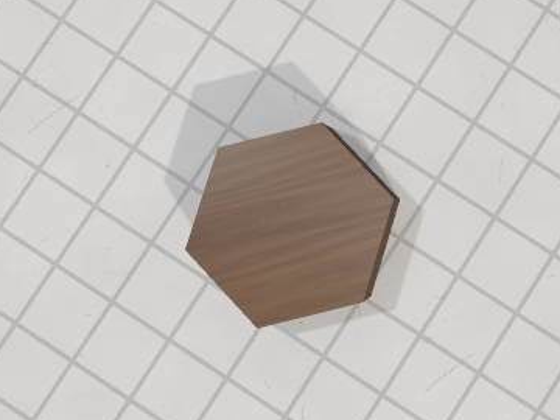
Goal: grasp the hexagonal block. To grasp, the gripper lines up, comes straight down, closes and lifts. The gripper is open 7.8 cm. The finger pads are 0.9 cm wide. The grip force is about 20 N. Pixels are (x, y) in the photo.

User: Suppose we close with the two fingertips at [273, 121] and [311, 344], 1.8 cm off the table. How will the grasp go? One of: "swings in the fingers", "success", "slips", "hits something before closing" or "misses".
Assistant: misses
